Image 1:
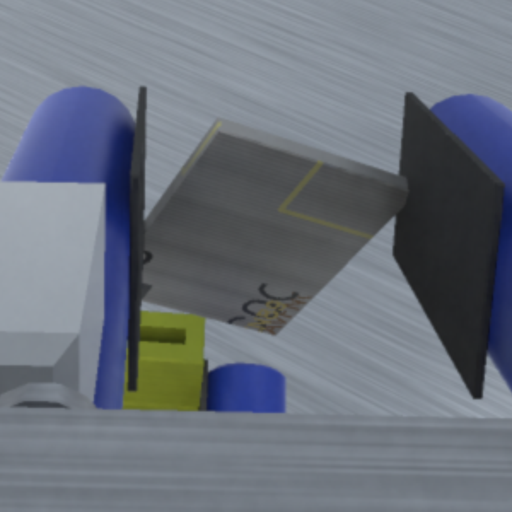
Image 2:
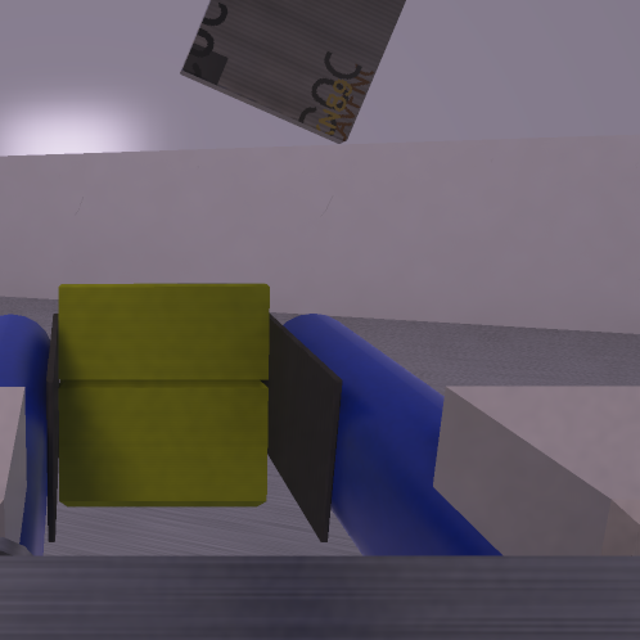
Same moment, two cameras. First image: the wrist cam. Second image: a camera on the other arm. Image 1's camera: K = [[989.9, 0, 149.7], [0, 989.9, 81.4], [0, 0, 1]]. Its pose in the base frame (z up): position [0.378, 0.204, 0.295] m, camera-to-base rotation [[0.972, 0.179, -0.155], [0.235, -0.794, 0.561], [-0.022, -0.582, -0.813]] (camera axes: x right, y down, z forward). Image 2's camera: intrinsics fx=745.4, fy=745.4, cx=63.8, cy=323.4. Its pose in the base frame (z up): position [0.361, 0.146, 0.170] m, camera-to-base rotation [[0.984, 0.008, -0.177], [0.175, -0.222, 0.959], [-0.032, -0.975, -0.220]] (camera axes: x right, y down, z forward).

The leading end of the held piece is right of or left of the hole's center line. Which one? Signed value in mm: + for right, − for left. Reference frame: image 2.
+13.9
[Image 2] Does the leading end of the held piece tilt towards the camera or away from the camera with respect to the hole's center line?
towards
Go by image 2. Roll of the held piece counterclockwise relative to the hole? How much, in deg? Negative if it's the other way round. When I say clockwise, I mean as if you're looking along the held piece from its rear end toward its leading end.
+3
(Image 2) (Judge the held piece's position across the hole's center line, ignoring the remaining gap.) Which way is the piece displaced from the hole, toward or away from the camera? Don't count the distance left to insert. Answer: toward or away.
toward
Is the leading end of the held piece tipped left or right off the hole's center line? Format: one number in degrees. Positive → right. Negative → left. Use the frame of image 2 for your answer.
-22
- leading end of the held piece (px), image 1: (190,307)
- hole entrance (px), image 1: (104,330)
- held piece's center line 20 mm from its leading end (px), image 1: (266,219)
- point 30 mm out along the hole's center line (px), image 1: (100,209)
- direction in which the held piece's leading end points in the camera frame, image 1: [-0.40, 0.65, 0.64]
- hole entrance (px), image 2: (160,283)
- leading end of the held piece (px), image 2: (262,108)
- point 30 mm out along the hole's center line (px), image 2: (161,78)
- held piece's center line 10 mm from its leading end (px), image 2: (291,38)
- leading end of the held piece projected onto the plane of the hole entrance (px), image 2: (260,284)
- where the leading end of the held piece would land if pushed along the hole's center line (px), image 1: (183,396)
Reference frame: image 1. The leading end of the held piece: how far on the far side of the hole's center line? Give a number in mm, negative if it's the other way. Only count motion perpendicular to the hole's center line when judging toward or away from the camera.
-10.3
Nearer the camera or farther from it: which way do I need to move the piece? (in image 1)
Farther from it.
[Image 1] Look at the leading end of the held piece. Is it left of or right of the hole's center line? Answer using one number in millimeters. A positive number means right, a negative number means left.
+11.8
